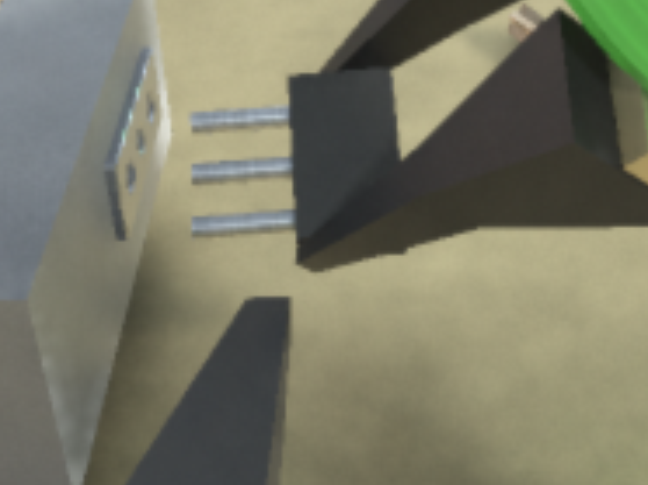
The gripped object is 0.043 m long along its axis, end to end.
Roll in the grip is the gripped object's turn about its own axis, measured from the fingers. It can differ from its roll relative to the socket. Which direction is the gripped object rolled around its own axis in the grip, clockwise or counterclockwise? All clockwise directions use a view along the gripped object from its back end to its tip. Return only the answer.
counterclockwise

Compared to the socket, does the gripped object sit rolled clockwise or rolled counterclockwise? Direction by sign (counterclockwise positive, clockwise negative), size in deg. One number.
27.1

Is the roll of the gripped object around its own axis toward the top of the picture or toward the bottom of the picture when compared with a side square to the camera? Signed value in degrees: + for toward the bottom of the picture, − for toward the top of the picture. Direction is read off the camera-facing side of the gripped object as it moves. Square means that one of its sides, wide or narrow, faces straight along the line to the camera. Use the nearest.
-25.2

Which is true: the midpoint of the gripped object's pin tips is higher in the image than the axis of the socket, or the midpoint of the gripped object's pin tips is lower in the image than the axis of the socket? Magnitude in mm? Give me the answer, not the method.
7.4 mm lower

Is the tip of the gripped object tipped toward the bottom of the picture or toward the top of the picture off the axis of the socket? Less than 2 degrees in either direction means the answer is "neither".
down

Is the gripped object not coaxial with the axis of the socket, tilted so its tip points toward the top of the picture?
no

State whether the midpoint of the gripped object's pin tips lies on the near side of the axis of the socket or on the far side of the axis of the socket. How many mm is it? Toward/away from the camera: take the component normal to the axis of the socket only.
Unclear from this view: probably between 5.0 mm to the near side and 9.0 mm to the far side. I'd look again from closer, or from another side.
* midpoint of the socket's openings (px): (141, 139)
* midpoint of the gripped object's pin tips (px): (192, 174)
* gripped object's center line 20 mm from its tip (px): (288, 167)
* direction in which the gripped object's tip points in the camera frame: [-1.00, 0.07, -0.01]
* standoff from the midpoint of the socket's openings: 10.7 mm
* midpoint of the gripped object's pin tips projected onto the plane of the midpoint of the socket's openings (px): (141, 174)
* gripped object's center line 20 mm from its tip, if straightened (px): (288, 175)
